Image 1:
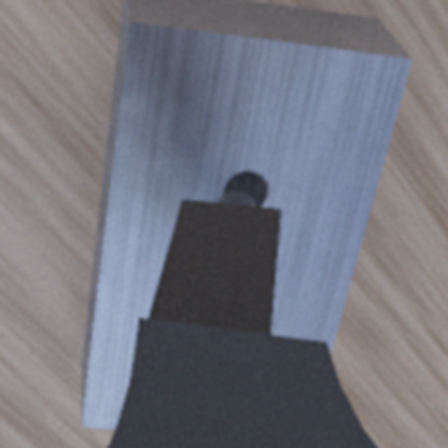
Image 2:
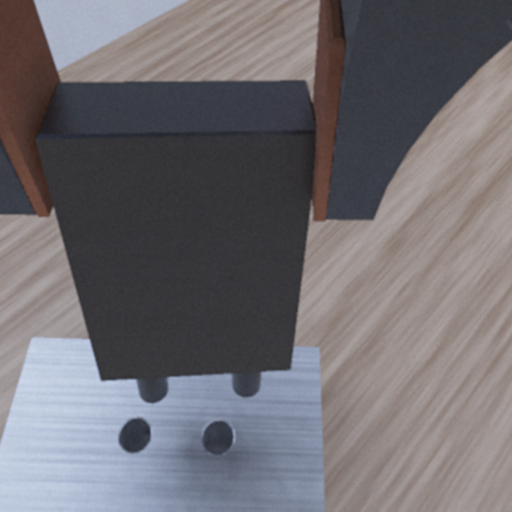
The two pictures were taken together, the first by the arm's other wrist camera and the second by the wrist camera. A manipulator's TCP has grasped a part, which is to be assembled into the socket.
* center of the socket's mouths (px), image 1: (235, 246)
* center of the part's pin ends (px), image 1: (230, 271)
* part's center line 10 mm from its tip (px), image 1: (224, 304)
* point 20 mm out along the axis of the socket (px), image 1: (252, 309)
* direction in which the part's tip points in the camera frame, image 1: [0.11, -0.56, 0.82]
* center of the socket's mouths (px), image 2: (176, 435)
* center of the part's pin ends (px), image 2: (200, 387)
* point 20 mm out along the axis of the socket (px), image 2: (168, 410)
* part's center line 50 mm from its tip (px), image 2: (189, 218)
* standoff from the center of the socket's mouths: 20 mm
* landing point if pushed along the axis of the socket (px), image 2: (205, 415)
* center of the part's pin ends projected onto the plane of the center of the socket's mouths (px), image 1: (215, 209)
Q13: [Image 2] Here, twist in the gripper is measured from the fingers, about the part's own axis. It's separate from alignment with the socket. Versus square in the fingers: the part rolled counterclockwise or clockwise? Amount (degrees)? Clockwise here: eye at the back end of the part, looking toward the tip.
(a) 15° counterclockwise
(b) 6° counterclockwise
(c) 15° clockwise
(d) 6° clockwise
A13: b
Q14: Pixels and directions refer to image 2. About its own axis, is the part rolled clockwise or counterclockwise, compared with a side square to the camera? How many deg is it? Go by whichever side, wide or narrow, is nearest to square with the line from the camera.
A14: clockwise, 4°
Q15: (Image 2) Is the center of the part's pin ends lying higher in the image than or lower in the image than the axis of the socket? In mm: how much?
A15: higher, 4 mm
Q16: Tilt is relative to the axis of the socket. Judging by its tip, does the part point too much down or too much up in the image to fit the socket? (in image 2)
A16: down
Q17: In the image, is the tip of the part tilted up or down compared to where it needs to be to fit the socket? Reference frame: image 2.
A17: down
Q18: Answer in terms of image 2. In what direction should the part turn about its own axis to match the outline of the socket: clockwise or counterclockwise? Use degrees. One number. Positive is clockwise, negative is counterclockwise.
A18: 6
